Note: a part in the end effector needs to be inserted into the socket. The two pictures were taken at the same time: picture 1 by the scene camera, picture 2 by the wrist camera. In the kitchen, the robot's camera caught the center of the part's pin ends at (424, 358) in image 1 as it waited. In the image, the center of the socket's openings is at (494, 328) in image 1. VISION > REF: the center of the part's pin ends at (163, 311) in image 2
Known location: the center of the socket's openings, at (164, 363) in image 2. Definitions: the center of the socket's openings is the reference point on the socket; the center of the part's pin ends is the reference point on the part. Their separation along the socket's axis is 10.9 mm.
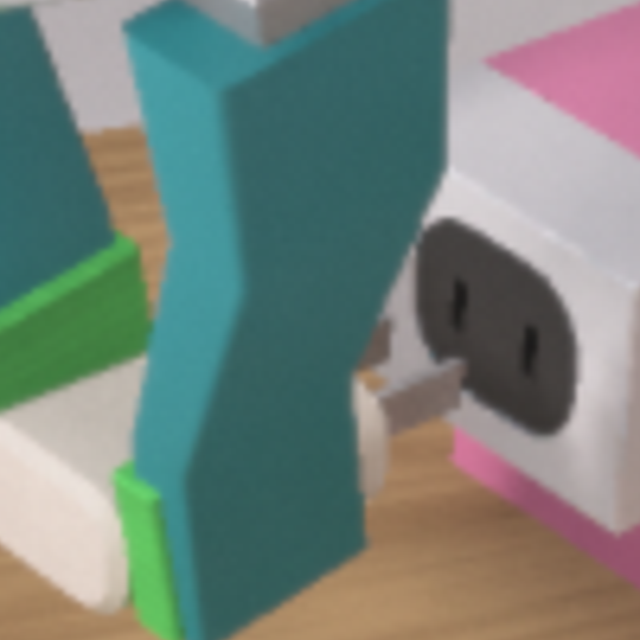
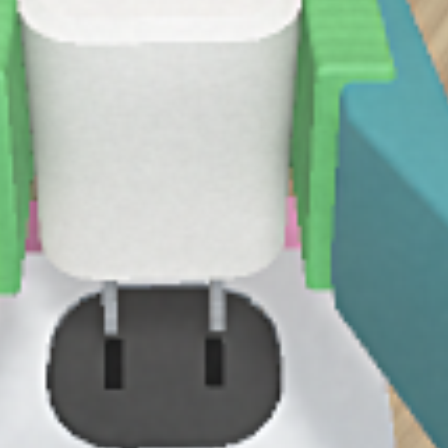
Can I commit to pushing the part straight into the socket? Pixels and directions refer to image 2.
Yes. It's lined up and straight, so guide it straight in.
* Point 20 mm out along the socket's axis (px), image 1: (365, 382)
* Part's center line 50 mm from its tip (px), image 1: (82, 501)
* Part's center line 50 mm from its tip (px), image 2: (160, 15)
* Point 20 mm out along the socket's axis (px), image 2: (163, 266)
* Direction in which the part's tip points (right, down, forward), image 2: [0.00, 0.78, 0.63]
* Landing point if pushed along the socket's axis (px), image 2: (164, 362)
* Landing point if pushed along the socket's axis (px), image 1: (494, 328)
